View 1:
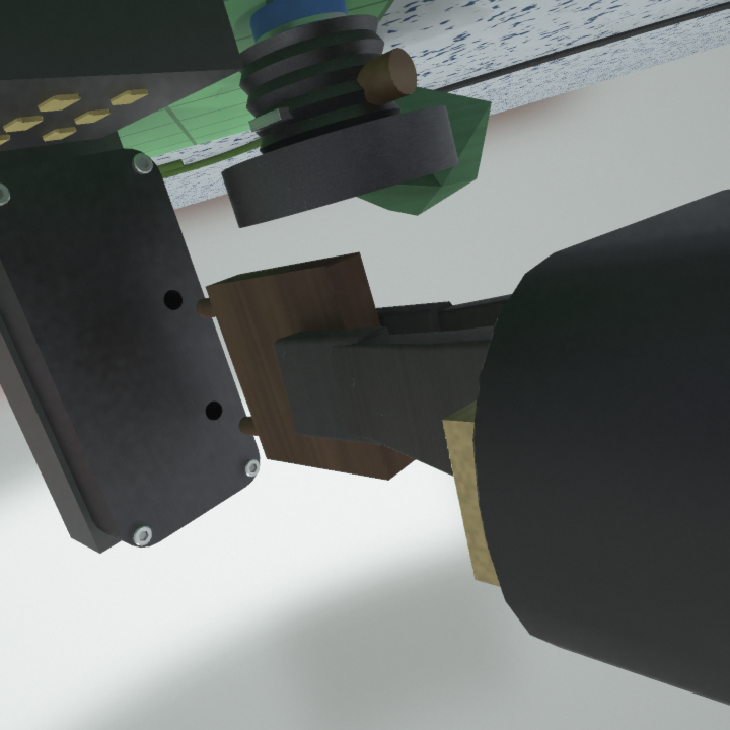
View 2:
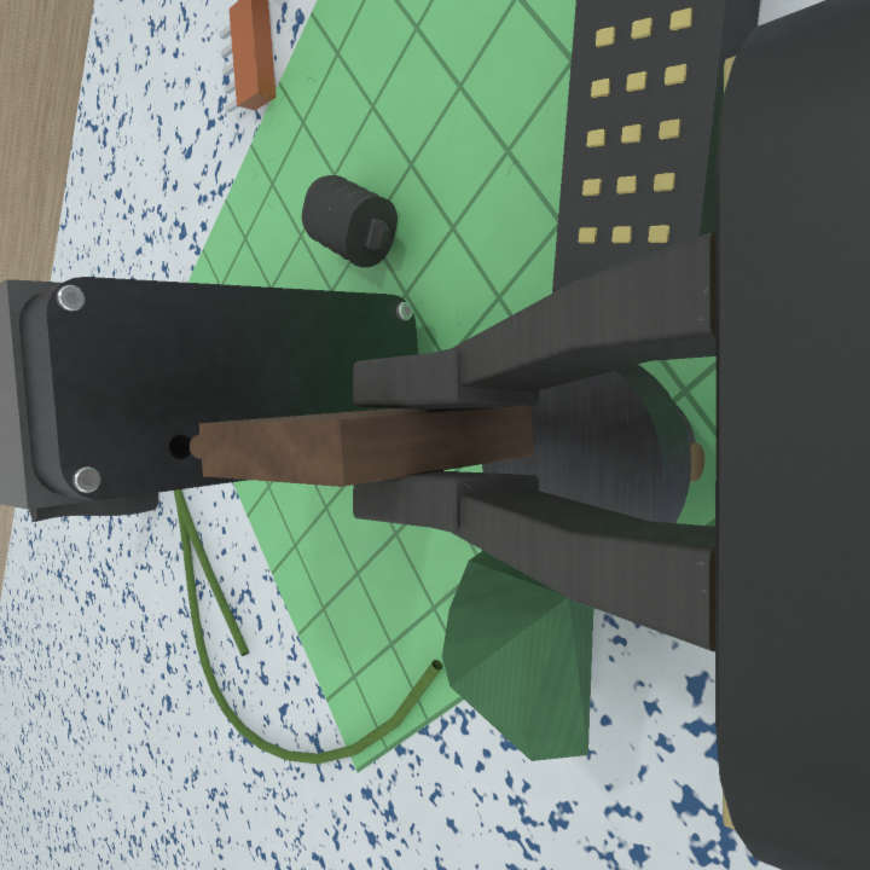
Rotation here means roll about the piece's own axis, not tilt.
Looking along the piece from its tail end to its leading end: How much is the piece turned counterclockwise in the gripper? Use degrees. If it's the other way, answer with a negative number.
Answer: +5
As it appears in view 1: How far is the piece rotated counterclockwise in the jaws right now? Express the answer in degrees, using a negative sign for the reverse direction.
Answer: +5
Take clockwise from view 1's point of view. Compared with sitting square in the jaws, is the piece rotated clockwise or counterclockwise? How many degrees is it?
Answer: counterclockwise, 5°
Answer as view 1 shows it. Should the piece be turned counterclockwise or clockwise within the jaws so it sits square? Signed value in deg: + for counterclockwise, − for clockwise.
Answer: -5
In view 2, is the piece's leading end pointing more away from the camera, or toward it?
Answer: away
